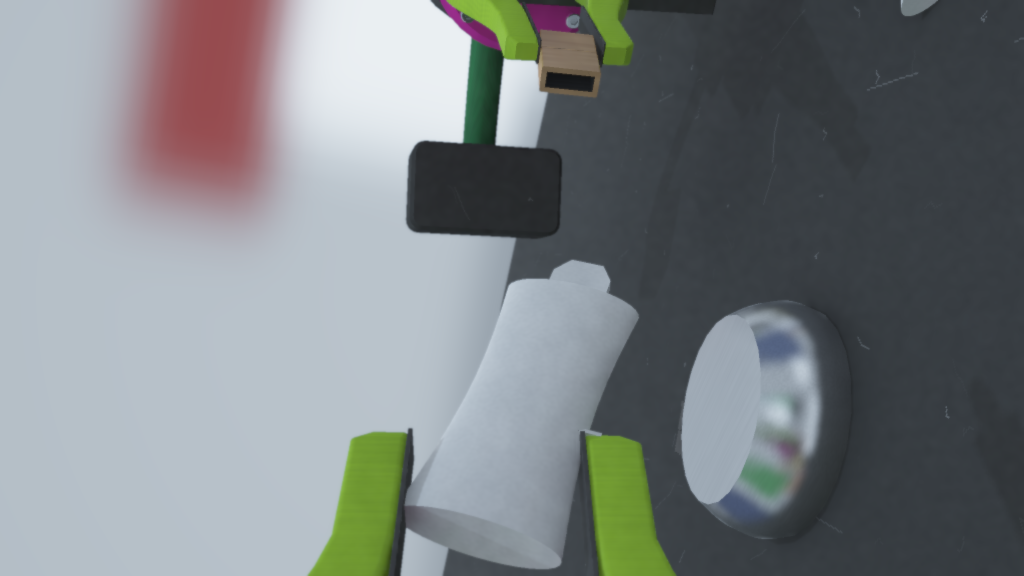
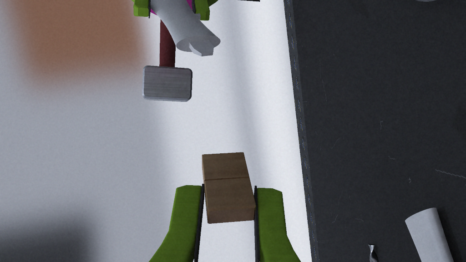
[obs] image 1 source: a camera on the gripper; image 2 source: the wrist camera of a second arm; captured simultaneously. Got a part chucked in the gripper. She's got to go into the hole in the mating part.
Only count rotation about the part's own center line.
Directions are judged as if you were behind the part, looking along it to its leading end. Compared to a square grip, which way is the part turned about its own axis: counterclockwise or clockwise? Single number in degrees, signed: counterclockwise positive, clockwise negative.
0
